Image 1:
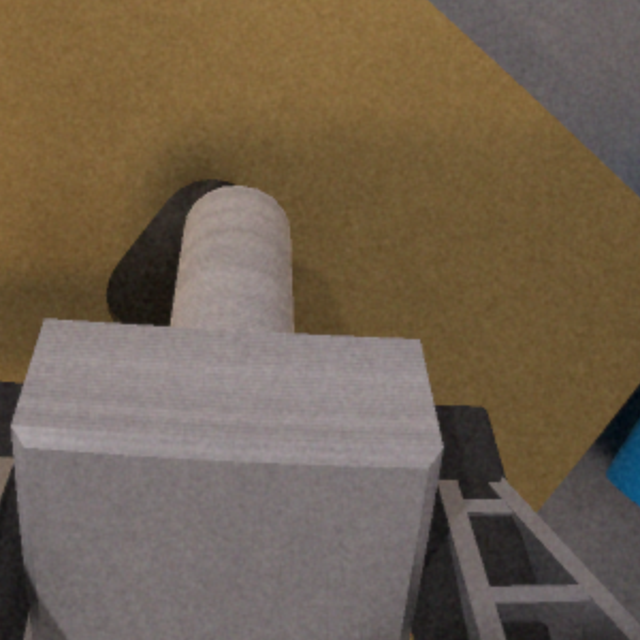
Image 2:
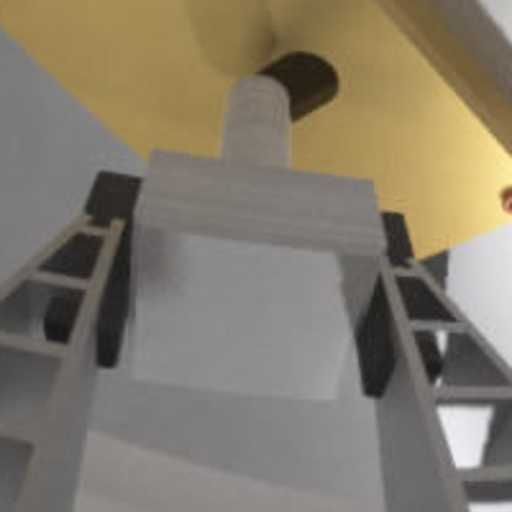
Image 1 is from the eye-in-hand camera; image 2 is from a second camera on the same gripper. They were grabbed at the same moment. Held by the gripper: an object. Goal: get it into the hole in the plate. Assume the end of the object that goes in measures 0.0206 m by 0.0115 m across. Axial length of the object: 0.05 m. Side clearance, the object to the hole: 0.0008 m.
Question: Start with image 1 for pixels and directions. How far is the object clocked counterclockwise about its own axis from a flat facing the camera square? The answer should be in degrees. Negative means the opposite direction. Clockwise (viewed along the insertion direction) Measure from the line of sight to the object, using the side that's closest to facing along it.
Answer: 0
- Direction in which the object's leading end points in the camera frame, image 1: [-0.08, -0.39, 0.92]
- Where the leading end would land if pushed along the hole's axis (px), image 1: (219, 249)
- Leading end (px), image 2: (253, 126)
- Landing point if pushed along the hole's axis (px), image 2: (266, 92)
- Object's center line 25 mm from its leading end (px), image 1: (228, 404)
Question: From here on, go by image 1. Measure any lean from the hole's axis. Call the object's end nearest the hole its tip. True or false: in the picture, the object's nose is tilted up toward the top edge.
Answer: True
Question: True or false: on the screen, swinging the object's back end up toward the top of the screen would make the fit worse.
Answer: False
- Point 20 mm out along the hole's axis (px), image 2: (262, 162)
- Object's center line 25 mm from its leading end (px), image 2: (249, 206)
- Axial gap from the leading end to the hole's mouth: 10.0 mm
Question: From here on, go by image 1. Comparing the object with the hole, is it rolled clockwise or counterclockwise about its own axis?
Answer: Counterclockwise
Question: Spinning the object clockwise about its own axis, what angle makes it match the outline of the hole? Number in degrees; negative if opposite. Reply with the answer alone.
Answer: +38
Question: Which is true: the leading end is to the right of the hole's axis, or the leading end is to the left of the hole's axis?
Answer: Right
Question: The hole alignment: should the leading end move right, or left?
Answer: Left
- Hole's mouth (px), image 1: (186, 265)
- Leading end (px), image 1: (235, 271)
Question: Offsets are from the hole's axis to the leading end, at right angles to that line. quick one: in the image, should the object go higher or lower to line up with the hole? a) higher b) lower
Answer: b
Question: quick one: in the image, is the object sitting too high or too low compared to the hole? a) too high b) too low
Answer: a
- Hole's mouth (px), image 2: (287, 90)
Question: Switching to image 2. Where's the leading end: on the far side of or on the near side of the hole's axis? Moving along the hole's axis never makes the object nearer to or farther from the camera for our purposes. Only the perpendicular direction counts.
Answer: Far side
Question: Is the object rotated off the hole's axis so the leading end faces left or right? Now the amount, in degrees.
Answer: 9° left
